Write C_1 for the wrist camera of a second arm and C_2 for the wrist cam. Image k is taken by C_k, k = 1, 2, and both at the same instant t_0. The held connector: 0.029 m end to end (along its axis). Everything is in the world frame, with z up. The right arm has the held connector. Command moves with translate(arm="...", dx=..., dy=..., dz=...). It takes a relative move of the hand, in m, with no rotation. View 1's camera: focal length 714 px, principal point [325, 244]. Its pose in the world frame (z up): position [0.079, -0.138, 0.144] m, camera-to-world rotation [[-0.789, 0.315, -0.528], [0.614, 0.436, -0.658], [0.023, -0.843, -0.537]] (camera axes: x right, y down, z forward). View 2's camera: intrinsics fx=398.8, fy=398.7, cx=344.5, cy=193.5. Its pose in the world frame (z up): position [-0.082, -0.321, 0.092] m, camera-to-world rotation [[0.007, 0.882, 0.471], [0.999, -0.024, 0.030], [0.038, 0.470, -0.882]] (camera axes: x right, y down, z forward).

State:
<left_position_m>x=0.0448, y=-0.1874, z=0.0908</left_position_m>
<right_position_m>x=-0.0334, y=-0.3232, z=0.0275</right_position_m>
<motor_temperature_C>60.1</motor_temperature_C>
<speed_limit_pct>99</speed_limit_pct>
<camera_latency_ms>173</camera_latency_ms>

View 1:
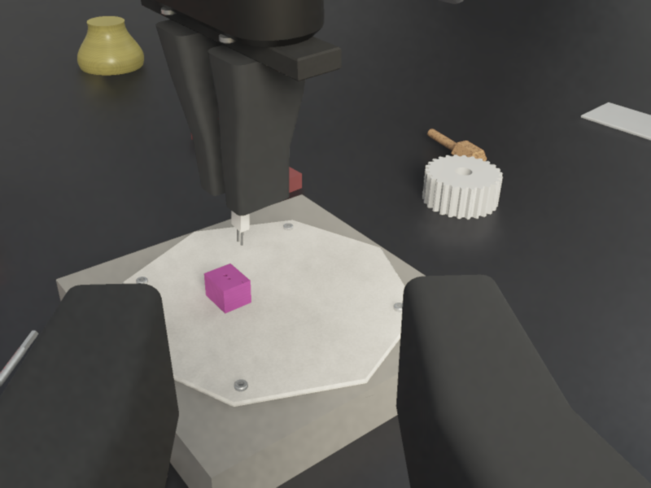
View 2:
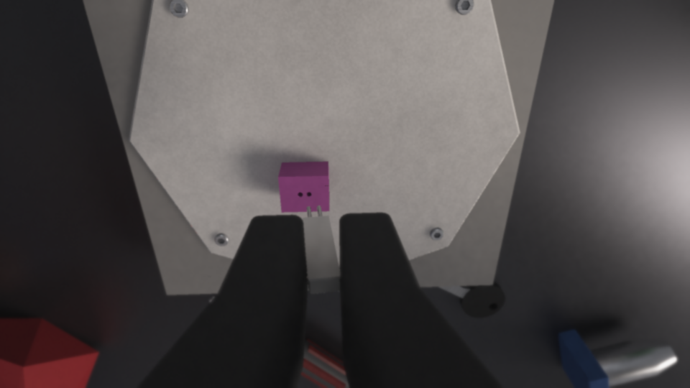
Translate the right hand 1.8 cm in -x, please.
translate(arm="right", dx=-0.0180, dy=0.0000, dz=0.0000)
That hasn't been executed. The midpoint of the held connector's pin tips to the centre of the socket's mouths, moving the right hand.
translate(arm="right", dx=0.0042, dy=-0.0033, dz=-0.0150)
